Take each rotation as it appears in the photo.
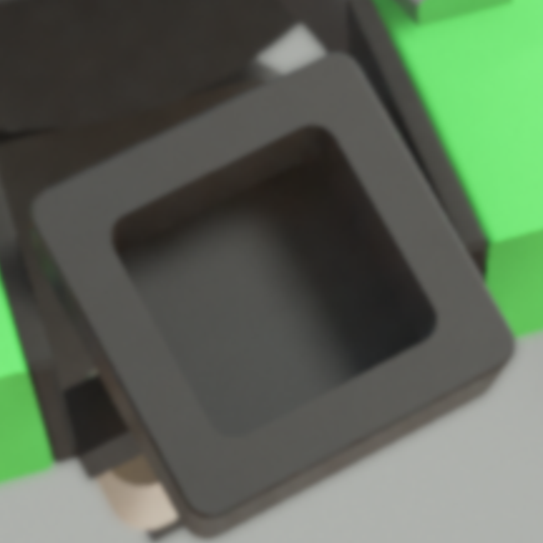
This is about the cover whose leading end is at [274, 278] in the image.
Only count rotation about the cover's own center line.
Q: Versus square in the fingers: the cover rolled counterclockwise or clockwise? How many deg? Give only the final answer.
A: 12° counterclockwise
